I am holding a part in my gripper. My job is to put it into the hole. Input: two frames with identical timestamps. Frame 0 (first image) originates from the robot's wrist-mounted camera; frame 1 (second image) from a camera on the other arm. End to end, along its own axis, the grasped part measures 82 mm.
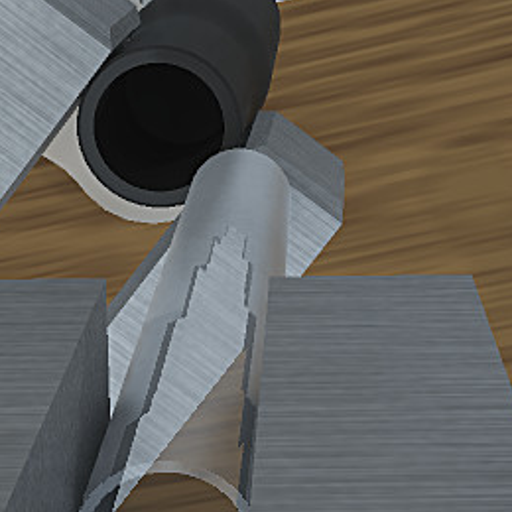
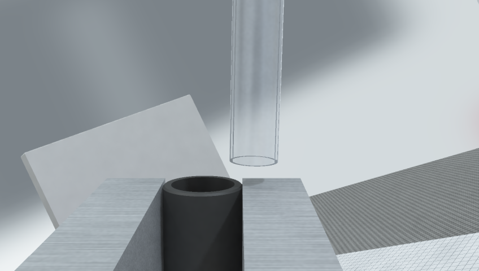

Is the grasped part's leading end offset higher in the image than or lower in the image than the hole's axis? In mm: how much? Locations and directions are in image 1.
6.4 mm lower
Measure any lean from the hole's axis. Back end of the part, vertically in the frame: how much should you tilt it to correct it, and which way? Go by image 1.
2°, up
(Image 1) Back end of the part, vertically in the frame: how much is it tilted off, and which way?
2°, down
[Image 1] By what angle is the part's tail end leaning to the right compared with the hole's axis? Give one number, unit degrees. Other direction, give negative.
0
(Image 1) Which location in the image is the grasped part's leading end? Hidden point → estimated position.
(240, 198)
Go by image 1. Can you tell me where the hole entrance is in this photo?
(158, 127)
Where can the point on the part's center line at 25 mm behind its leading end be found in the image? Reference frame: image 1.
(226, 265)
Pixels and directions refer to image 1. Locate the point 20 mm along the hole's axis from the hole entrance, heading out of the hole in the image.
(138, 162)
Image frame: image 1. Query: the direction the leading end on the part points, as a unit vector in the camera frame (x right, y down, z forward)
[-0.02, -0.19, 0.98]
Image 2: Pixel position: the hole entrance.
(203, 184)
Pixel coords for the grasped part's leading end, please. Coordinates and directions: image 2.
(253, 160)
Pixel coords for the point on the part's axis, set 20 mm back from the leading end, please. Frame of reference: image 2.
(256, 64)
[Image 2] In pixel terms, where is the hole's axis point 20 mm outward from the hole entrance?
(202, 89)
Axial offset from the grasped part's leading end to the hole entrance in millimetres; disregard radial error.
5.0 mm
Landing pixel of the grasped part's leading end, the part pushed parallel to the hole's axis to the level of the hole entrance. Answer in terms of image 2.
(253, 184)
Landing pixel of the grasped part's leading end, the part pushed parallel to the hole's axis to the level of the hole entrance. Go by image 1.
(242, 188)
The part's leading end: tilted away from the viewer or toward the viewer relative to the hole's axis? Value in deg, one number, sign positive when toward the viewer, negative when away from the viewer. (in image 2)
-2
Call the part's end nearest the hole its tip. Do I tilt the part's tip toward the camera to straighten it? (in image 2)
Yes.
